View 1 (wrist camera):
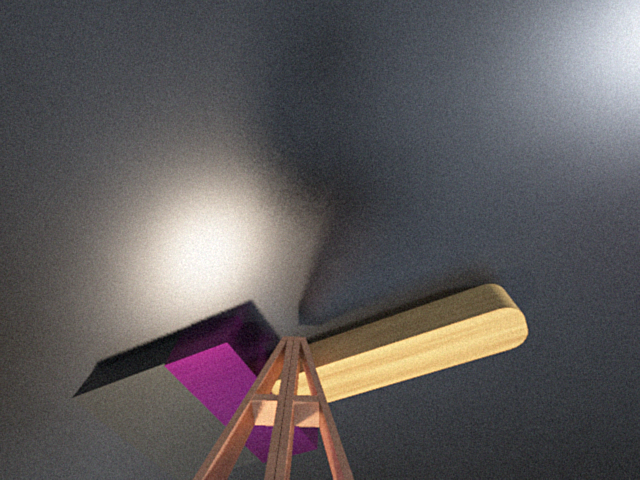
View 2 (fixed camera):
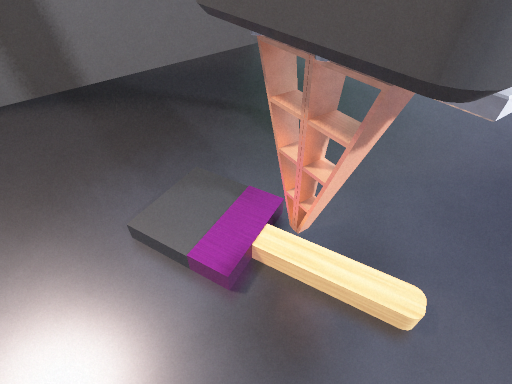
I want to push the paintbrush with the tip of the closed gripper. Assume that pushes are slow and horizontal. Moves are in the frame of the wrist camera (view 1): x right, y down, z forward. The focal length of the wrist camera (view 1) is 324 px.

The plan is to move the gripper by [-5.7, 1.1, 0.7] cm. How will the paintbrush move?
It slides, and turns counterclockwise by about 30° (seen from above).
